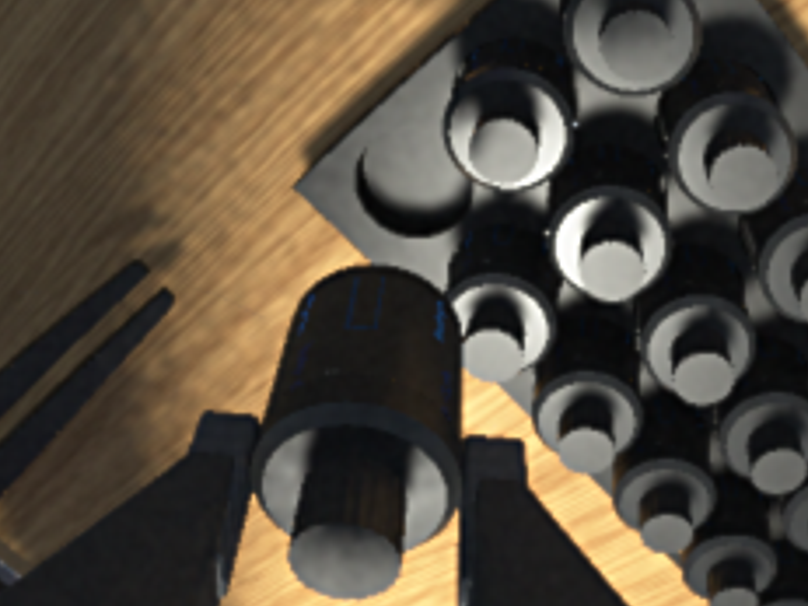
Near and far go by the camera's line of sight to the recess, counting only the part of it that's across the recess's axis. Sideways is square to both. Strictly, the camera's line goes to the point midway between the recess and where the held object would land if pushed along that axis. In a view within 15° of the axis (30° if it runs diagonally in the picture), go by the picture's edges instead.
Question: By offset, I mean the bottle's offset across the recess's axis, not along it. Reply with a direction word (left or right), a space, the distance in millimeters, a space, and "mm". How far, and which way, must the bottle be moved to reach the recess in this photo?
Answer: left 4.5 mm
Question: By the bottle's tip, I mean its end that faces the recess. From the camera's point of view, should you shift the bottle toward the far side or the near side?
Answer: The far side
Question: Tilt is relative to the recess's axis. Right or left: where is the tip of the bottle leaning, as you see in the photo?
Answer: left
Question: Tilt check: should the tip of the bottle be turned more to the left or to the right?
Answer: right
